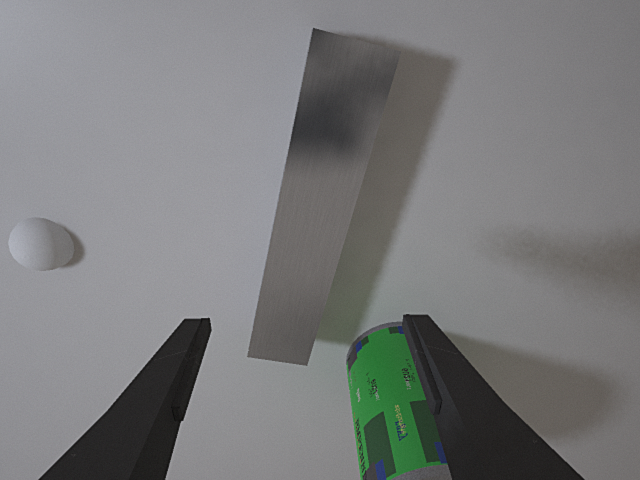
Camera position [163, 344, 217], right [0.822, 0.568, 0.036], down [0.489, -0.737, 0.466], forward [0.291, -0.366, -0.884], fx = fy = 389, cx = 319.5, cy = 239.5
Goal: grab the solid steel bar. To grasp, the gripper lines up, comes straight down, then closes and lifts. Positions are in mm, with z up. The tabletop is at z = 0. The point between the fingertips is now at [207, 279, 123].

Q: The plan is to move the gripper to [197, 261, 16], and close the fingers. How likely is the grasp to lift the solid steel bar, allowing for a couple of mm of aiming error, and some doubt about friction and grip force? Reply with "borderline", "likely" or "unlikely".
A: unlikely

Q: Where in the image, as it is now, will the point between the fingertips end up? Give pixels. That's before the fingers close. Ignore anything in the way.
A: [273, 211]

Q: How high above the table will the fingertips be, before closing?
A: 16 mm
